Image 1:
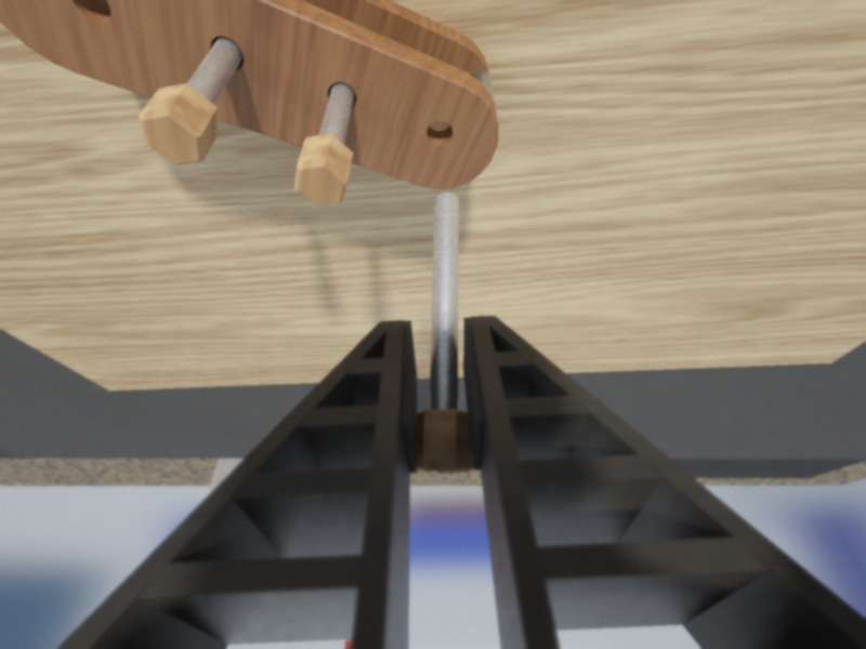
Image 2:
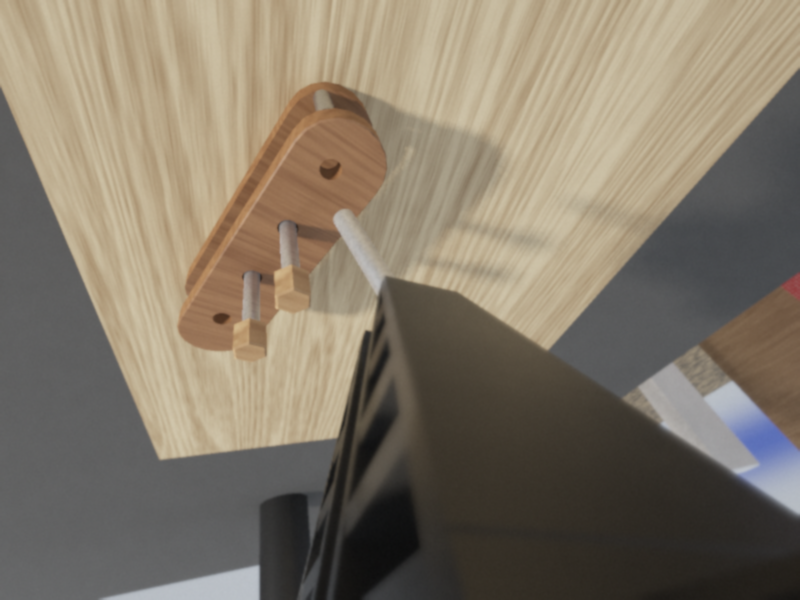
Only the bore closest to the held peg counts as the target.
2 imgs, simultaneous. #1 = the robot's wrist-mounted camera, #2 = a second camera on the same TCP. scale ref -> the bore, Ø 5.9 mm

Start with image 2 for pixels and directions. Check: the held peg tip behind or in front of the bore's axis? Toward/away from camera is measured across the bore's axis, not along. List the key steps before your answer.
Image 2: tip at [343, 217], bore at [330, 169]
Image 1: tip at [446, 200], bore at [439, 133]
Let g be the gap along the axis, d the offset away from image 2's camera, and s the offset to the right in image 2
s ≈ 0.2 mm
In image 2 it looks 10.1 mm out along the axis: 0.48 g + 0.88 d = 10.1
In image 1 it looks 1.0 mm across the axis (right is positive): -0.92 d + 0.39 s = 1.0
Solving: g = 22.9 mm, d = -1.0 mm
=> in front
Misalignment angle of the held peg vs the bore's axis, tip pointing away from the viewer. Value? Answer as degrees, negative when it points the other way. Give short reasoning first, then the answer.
Tip at [343, 217]
10 mm back along its center line: [362, 247]
If it were straight, that would be at [350, 246]
The difference has a component of 5.2 px away from the viewer
At about 3.81 px/mm, that's 5.2 / 3.81 = 1.4 mm
Its rear end leans asin(1.4 / 10) = 8° that way, so its tip points toward the viewer
=> -8
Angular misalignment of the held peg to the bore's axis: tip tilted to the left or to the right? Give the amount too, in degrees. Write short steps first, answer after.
Tip at [343, 217]
10 mm back along its center line: [362, 247]
If it were straight, that would be at [350, 246]
The difference has a component of 11.1 px to the right
At about 4.92 px/mm, that's 11.1 / 4.92 = 2.3 mm
Its rear end leans asin(2.3 / 10) = 13° that way, so its tip points to the left
=> 13 degrees left
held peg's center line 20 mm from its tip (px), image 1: [445, 296]
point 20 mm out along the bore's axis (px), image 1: [441, 190]
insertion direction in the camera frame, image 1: [0.00, -0.83, 0.56]
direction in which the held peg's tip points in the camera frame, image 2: [-0.46, -0.73, 0.50]
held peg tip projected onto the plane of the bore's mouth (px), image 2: [330, 166]
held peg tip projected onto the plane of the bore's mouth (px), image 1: [444, 132]
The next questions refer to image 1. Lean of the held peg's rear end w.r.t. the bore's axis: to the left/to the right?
left
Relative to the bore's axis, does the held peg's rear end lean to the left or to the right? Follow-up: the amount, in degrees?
2 degrees left
